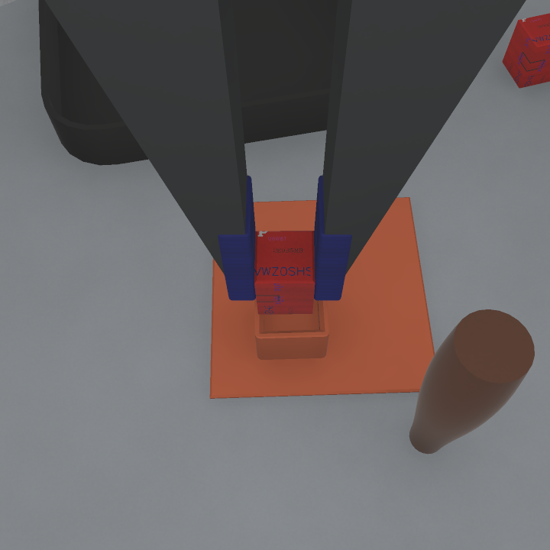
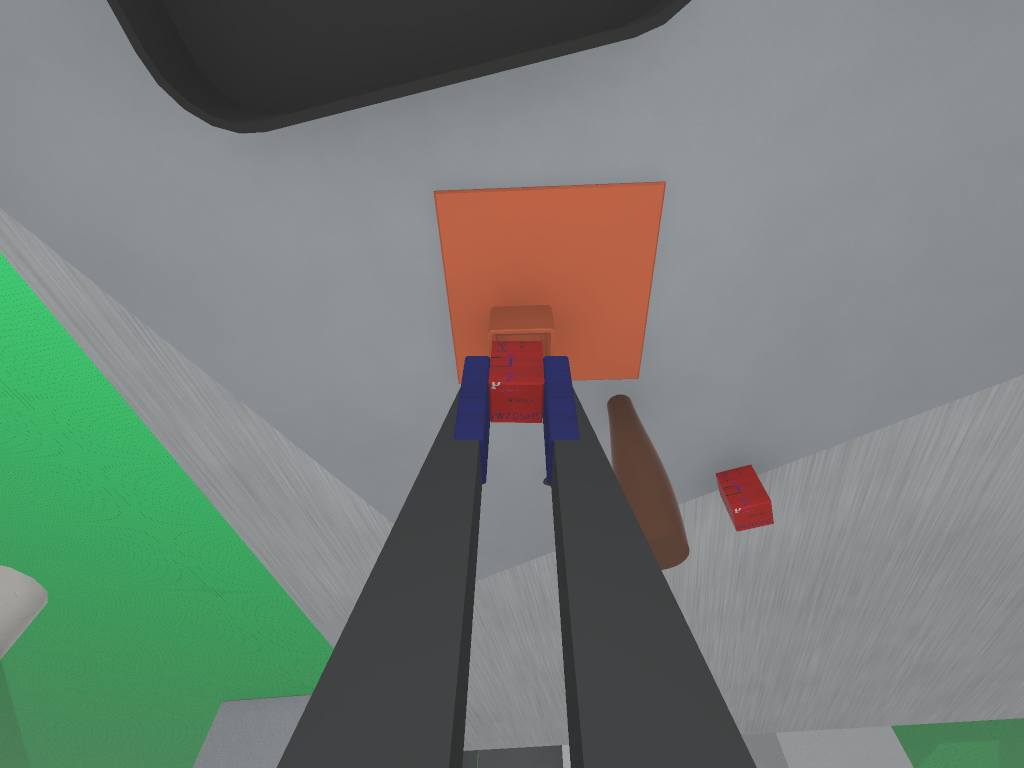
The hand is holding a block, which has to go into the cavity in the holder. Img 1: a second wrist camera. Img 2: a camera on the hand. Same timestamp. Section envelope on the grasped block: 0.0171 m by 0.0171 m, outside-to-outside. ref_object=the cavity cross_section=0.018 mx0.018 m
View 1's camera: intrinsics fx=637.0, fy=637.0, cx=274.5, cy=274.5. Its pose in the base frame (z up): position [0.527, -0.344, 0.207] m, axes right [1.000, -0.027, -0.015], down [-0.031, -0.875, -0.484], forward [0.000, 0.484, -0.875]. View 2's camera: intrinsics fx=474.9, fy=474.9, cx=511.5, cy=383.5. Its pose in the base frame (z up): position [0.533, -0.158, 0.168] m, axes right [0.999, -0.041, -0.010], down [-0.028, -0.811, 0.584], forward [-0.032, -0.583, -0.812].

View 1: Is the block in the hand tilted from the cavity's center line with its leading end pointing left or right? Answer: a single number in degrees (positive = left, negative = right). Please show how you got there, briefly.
Leading end at (285, 290)
20 mm back along its center line: (284, 261)
If it were straight, that would be at (285, 258)
The difference has a component of 0.5 px left
At about 3.41 px/mm, that's 0.5 / 3.41 = 0.1 mm
Its tail end leans asin(0.1 / 20) = 0° that way
Answer: 0

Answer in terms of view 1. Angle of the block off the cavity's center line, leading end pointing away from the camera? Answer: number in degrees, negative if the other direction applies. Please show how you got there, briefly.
If it were straight, the block would be seen about 28° from end-on
It's seen about 25° from end-on
Its tail end leans 28 - 25 = 3° towards the camera, so its leading end points away from the camera
Answer: 3

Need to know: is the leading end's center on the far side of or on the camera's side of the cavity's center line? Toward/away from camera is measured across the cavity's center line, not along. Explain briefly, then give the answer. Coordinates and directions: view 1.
View 1: leading end at (285, 290), cavity at (291, 303)
View 2: leading end at (517, 360), cavity at (522, 358)
Let g be the gap along the axis, d the offset away from view 1's camera, and s the offset to the right in view 1
s ≈ -1.9 mm
In view 1 it looks 4.2 mm out along the axis: 0.44 g + 0.9 d + 0.01 s = 4.2
In view 2 it looks 0.6 mm out along the axis: 0.54 g - 0.84 d + 0.02 s = 0.6
Solving: g = 4.8 mm, d = 2.3 mm
Answer: Far side
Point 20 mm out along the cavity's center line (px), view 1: (291, 273)
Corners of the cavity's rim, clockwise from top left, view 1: (262, 280), (316, 278), (320, 327), (263, 329)
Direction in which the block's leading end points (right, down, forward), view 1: [0.02, 0.44, 0.90]
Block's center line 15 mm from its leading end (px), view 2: (516, 386)
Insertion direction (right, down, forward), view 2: [0.01, -0.58, 0.81]
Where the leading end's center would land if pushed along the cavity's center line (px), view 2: (517, 352)
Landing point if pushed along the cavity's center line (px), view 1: (285, 297)
